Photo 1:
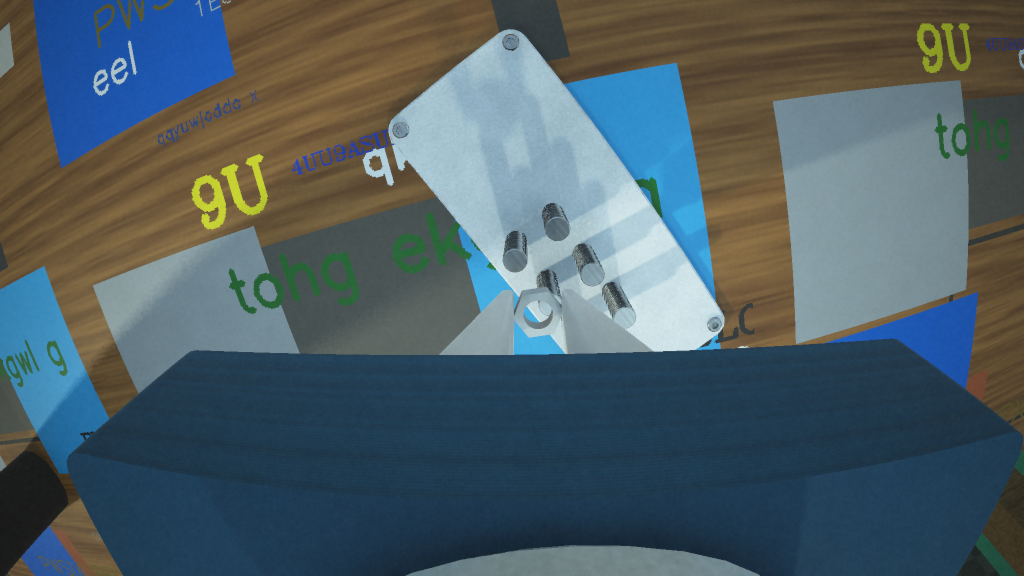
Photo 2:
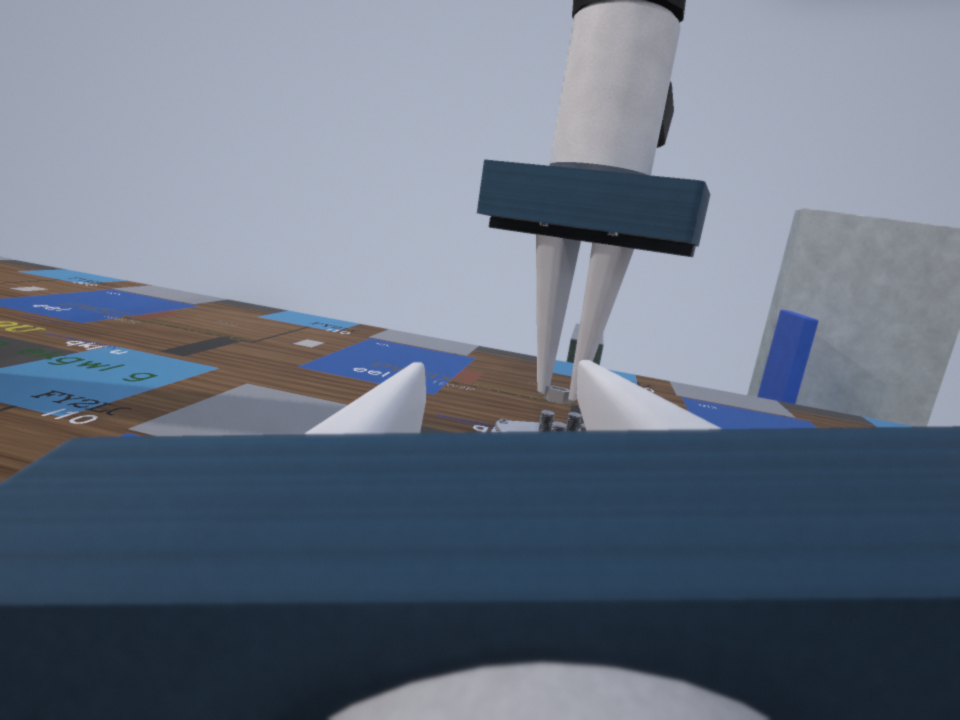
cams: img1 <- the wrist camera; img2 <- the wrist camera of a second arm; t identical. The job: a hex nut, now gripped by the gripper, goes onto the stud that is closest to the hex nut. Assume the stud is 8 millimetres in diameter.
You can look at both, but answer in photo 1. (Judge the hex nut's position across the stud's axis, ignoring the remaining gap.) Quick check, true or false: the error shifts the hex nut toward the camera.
True
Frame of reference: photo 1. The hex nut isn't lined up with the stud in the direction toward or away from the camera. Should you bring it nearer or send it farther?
Farther
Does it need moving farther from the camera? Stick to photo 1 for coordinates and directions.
Yes.
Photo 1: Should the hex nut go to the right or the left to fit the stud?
It should go to the right.
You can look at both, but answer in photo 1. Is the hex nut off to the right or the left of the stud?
It's off to the left.
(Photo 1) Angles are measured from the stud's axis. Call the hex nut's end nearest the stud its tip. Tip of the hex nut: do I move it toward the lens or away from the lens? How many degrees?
Toward the lens, 5°
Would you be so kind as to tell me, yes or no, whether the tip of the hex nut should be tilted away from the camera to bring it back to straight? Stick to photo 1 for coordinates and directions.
No
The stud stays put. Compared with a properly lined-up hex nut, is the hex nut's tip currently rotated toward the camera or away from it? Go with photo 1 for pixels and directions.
The tip is rotated 5° away from the camera.
